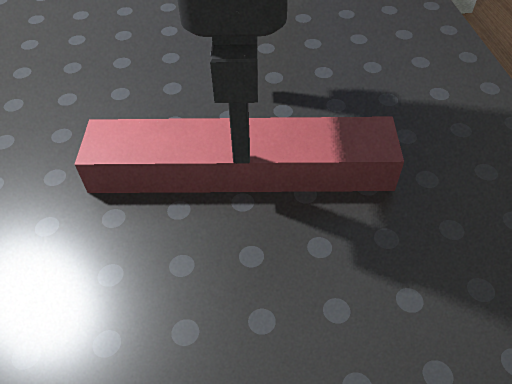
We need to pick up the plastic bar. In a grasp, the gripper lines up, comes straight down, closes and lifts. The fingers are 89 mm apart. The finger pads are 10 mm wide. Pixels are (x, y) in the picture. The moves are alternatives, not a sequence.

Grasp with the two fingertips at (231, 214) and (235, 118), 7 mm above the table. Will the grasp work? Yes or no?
Yes

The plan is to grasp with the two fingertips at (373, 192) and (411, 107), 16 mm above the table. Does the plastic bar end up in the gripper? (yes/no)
no

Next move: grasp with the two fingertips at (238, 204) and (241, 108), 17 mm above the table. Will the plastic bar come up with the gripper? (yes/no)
yes

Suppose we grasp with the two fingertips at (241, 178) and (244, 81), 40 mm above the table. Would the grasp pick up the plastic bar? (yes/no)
no

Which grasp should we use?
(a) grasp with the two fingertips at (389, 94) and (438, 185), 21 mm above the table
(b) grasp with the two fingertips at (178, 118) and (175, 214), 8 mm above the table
(b)

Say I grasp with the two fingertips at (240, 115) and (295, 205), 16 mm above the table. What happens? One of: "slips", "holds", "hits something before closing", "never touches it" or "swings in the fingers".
slips
